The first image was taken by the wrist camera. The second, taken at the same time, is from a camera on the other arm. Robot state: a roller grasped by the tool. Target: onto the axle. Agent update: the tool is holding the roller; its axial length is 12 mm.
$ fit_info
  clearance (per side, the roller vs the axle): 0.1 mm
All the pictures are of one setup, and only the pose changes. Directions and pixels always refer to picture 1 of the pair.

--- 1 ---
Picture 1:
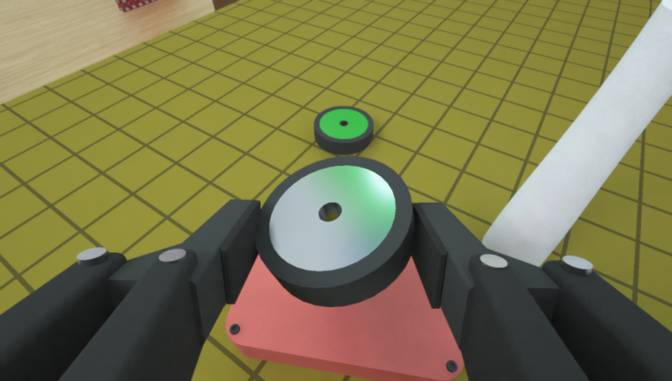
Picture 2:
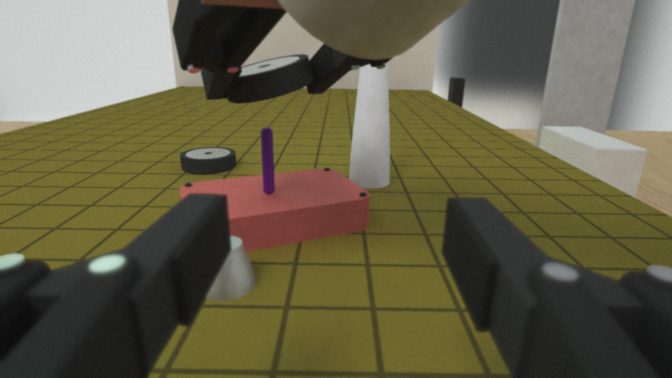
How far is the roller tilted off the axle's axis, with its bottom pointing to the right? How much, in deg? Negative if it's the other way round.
15

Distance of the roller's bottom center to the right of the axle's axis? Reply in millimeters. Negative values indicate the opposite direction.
0.3
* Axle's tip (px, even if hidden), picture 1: (339, 250)
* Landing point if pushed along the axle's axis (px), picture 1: (340, 268)

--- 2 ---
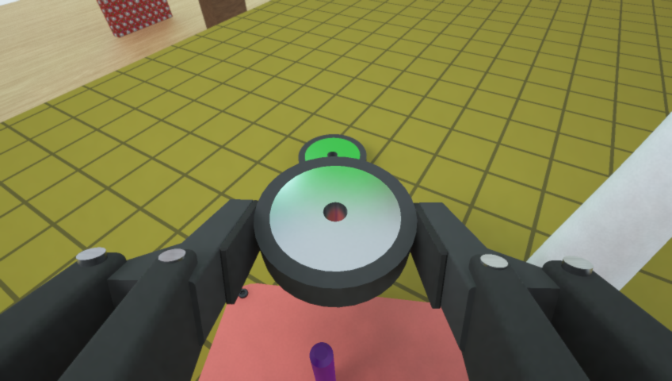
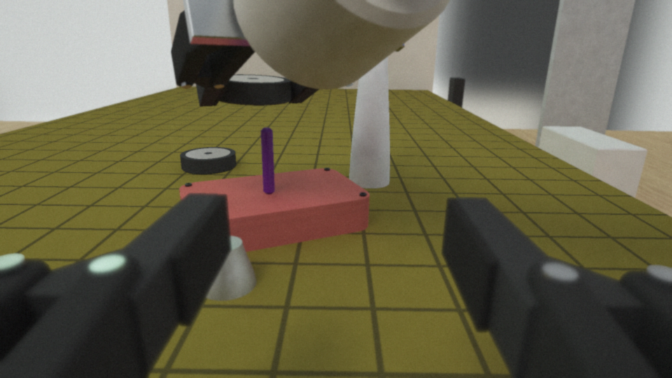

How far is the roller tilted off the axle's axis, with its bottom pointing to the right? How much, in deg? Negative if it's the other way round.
-1

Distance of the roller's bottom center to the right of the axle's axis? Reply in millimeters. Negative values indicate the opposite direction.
7.1
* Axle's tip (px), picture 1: (321, 353)
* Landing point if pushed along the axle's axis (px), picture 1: (336, 256)

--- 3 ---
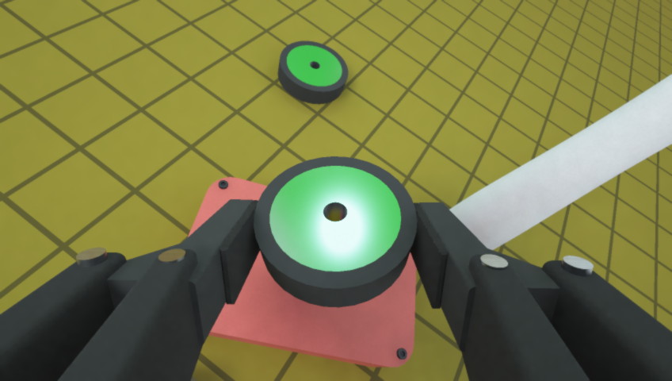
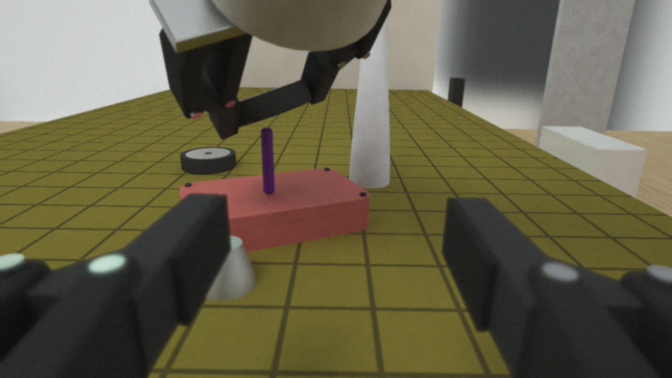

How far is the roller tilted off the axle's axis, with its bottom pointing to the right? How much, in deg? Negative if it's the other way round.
15

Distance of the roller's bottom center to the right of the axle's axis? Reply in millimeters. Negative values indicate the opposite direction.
4.4
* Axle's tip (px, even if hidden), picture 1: (316, 242)
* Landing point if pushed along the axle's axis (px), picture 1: (329, 243)

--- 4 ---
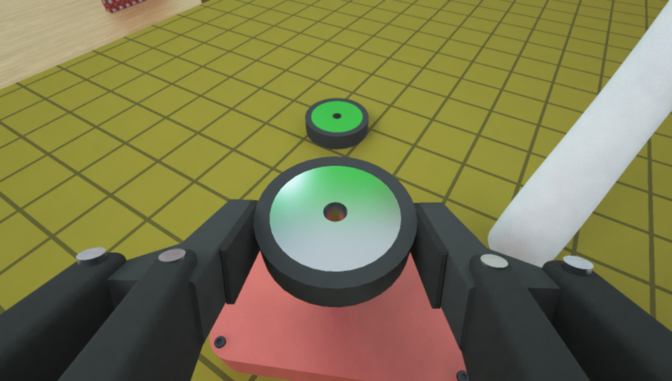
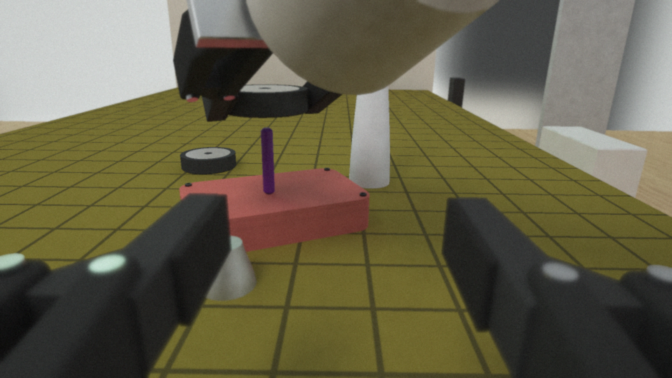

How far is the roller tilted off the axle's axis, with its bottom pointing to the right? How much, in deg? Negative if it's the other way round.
0

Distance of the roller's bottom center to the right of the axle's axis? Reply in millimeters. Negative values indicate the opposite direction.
0.0
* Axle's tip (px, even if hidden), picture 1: (335, 251)
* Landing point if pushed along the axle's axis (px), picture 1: (335, 251)

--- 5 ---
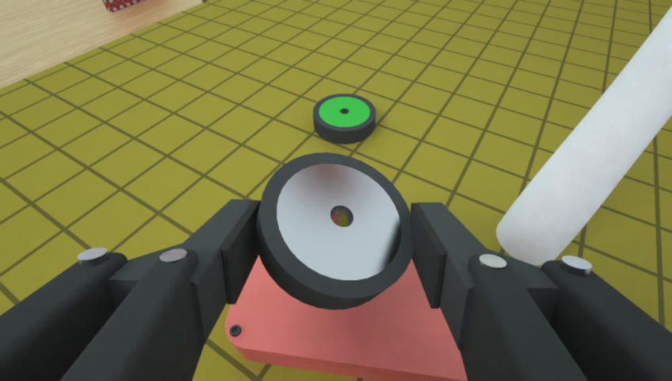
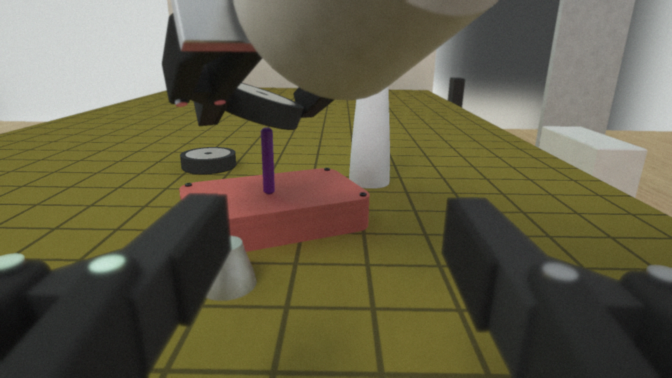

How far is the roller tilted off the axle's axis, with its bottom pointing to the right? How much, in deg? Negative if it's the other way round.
-18

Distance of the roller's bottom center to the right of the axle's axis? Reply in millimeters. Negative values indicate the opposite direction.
-7.0
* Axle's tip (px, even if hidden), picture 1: (351, 239)
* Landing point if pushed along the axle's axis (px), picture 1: (329, 248)

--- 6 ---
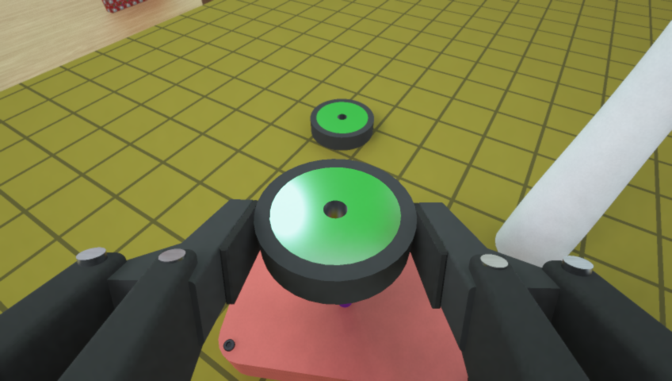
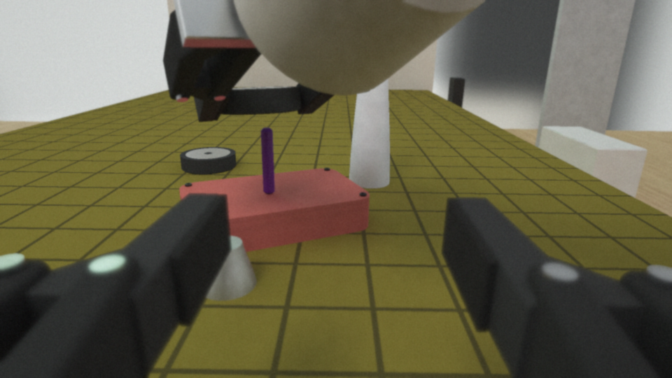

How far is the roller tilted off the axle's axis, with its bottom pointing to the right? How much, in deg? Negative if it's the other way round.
0

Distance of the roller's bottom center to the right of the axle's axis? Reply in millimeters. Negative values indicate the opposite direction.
-3.7
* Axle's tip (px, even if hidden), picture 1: (346, 254)
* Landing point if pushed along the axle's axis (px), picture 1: (335, 251)
